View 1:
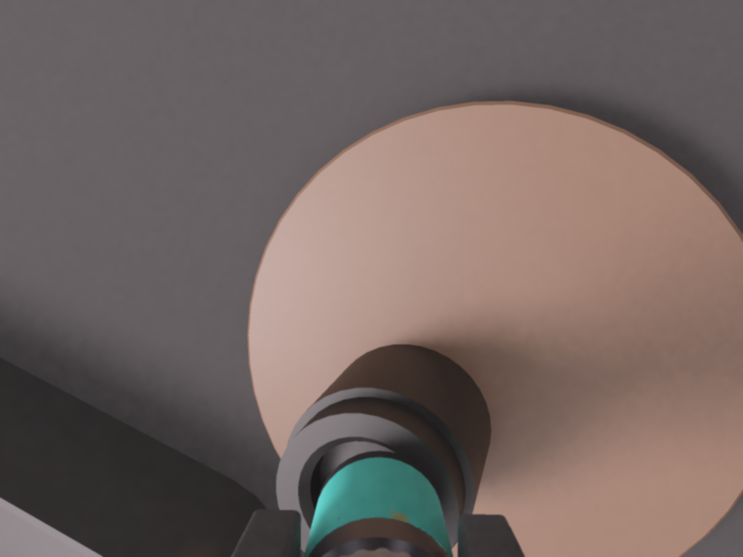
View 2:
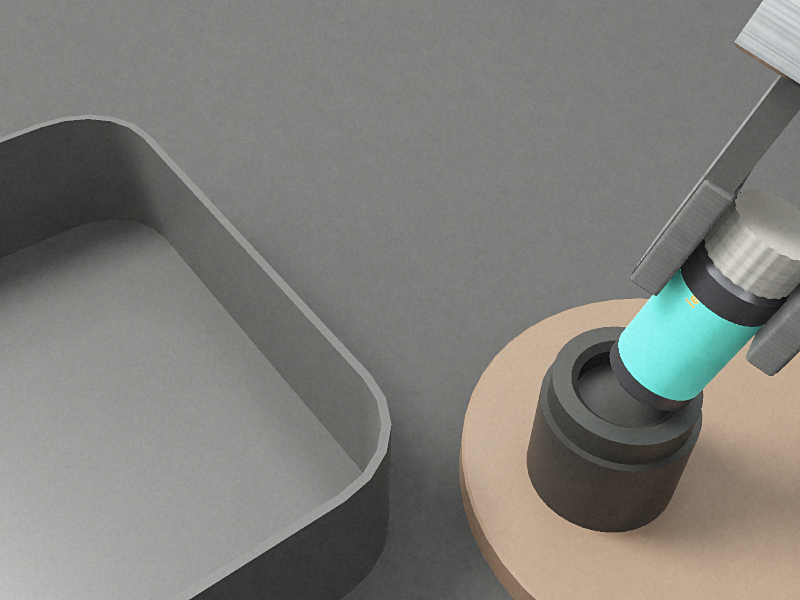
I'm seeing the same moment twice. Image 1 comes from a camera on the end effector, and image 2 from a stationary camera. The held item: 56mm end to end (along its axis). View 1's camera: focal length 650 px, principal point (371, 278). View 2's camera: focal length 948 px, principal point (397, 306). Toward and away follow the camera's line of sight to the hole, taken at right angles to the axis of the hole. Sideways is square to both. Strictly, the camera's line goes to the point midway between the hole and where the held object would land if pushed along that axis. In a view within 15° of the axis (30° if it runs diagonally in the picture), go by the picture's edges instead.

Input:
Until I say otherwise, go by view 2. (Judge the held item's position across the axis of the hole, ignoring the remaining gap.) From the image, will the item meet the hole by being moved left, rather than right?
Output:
Yes

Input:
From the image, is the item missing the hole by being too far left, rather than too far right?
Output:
No

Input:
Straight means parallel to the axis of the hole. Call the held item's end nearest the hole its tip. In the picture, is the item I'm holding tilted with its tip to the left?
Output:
Yes

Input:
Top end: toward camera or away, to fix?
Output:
toward

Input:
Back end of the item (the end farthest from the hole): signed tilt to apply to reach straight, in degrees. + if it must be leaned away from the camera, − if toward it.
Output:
-8.8°

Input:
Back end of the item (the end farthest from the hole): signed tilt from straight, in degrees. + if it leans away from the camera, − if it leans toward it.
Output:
8.8°
